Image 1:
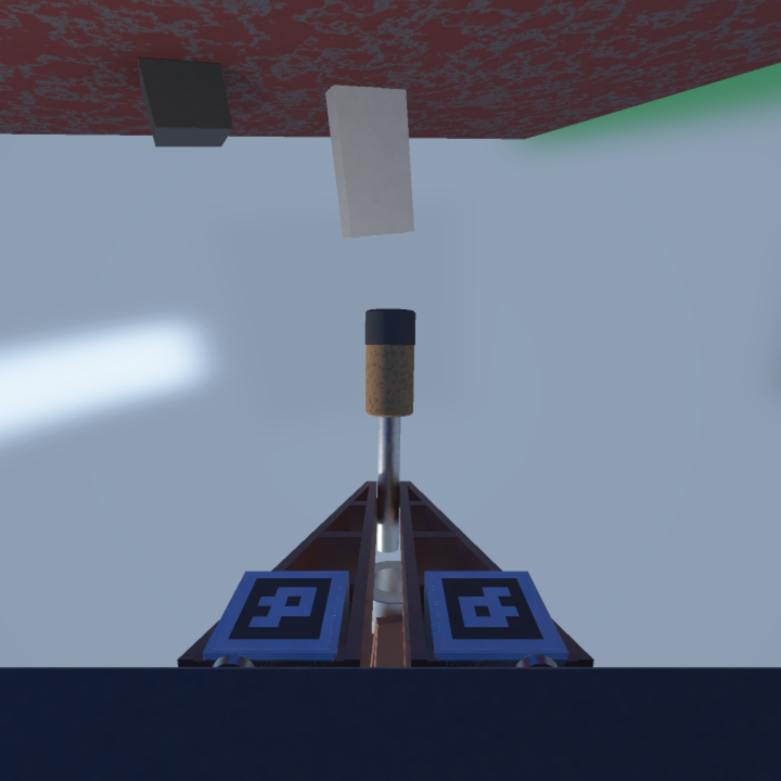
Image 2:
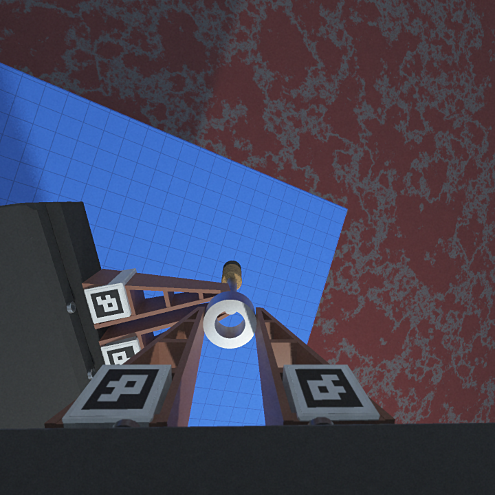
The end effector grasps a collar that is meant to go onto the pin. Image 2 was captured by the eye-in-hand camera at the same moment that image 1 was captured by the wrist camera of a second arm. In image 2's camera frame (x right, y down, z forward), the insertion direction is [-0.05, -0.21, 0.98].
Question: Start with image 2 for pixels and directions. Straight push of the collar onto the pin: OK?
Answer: Yes. It's lined up and straight, so guide it straight on.
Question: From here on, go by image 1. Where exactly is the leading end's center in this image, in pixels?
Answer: (394, 579)
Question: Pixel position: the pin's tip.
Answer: (387, 547)
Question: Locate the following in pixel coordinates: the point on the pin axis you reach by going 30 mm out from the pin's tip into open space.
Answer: (386, 643)
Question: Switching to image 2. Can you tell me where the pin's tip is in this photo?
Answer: (230, 308)
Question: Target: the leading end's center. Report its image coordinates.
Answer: (230, 314)
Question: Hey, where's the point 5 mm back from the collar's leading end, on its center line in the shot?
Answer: (230, 319)
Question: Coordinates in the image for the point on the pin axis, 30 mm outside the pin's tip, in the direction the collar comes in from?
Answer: (229, 342)
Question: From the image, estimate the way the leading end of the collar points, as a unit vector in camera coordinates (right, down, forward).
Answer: [-0.05, -0.21, 0.98]
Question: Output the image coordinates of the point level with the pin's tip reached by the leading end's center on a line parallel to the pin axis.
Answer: (230, 304)
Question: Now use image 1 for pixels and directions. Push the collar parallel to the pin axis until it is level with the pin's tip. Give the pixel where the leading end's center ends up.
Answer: (394, 547)
